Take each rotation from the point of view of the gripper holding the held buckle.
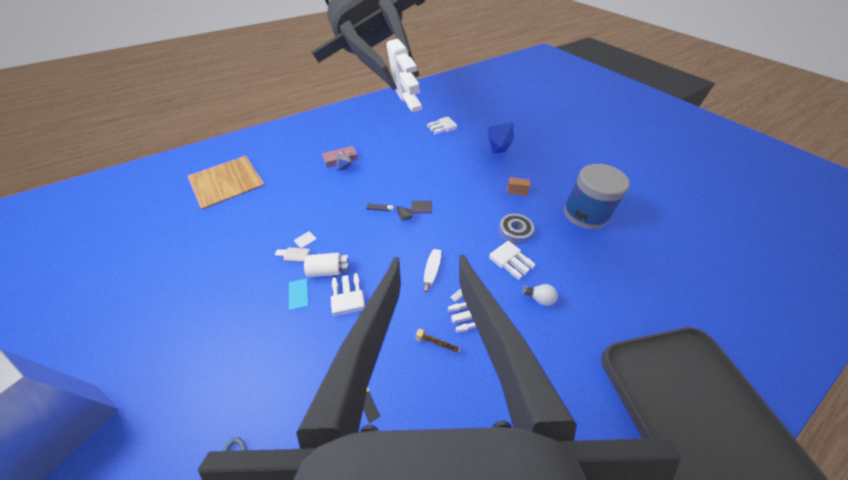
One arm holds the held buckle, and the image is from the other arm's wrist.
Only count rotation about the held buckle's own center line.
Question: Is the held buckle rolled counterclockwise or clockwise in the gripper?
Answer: counterclockwise
